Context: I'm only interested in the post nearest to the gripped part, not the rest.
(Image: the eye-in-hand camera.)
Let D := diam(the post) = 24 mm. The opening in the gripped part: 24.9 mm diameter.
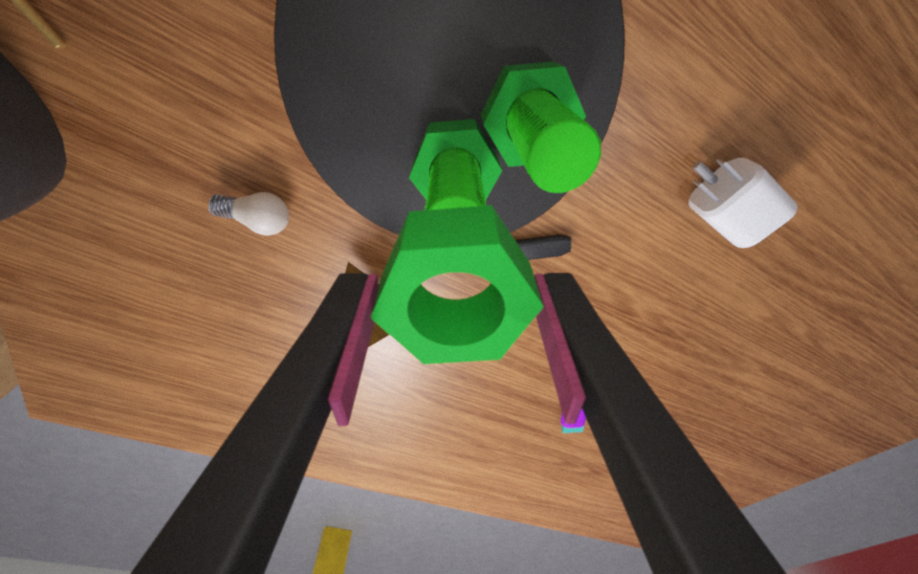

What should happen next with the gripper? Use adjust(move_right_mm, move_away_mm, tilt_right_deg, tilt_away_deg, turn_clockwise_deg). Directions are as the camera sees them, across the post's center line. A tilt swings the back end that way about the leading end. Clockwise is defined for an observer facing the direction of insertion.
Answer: adjust(0.3, -0.2, 0, 0, 0)
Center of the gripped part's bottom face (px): [455, 267]
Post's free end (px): [456, 226]
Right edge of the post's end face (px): [486, 225]
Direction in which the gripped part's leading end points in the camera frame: [-0.01, -0.61, 0.79]
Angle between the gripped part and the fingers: 0°
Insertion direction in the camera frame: [-0.01, -0.61, 0.79]
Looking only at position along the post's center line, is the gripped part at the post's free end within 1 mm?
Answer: No
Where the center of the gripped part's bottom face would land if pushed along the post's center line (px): [455, 226]
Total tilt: 0°
